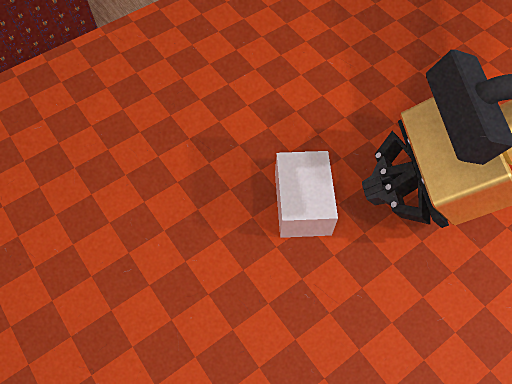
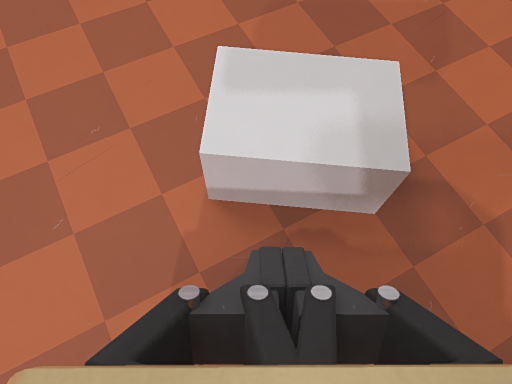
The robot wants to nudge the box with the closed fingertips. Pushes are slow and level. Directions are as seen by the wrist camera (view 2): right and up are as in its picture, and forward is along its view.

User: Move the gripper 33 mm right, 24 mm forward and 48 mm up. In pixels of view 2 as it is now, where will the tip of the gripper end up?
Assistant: [371, 119]

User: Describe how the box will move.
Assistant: It slides, and turns counterclockwise by about 45° (seen from above).

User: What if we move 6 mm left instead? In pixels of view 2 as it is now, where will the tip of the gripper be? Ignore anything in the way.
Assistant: [259, 273]

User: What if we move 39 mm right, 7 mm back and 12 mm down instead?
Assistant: [430, 324]
